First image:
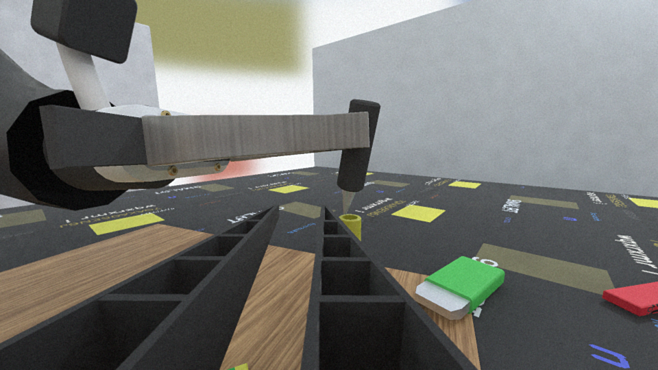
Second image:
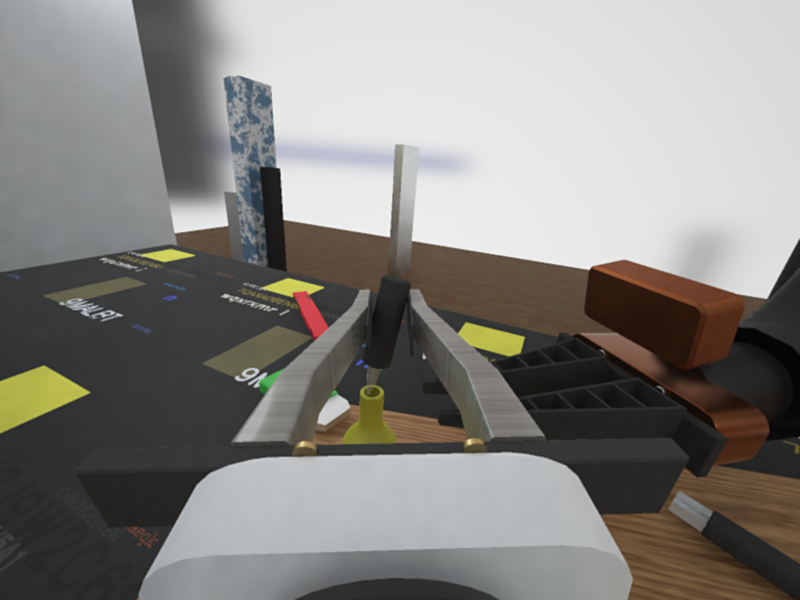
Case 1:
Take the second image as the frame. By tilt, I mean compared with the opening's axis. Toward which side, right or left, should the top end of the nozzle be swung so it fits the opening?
left

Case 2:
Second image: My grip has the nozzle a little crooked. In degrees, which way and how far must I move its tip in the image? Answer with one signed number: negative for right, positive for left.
-11°

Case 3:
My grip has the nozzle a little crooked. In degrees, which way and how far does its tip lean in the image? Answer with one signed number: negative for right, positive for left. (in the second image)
11°

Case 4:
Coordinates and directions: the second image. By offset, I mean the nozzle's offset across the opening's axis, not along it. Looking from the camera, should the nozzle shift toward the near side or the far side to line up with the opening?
Far side

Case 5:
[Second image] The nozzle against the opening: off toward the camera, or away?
toward the camera

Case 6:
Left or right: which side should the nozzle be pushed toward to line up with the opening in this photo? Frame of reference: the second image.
right

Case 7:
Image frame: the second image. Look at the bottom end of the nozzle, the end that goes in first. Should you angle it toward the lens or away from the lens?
away
